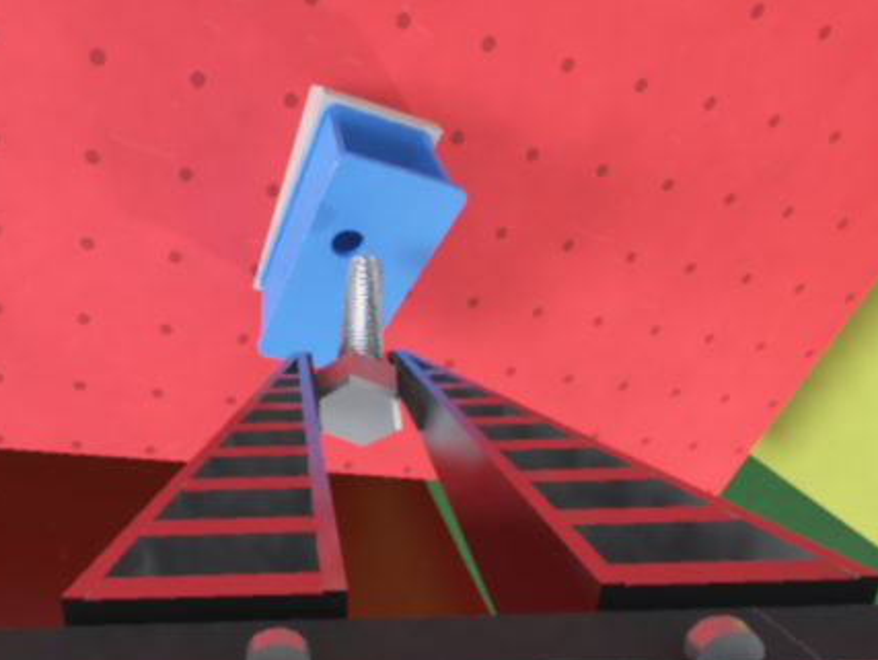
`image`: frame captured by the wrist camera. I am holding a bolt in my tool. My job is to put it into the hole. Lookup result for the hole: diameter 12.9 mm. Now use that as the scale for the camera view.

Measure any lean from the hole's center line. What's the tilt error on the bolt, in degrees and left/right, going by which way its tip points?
8° right
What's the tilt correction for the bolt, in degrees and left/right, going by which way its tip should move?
8° left
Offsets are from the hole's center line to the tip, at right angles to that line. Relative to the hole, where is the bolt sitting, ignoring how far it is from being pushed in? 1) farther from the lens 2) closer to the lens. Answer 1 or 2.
1
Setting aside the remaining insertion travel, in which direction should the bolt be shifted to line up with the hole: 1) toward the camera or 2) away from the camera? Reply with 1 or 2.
1
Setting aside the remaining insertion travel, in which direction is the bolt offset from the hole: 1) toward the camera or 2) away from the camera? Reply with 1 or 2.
2
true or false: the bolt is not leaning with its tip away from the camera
false
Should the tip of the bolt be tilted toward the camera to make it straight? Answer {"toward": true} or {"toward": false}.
{"toward": true}
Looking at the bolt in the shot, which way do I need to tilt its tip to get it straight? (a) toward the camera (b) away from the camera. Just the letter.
a
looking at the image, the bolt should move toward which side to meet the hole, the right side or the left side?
the left side
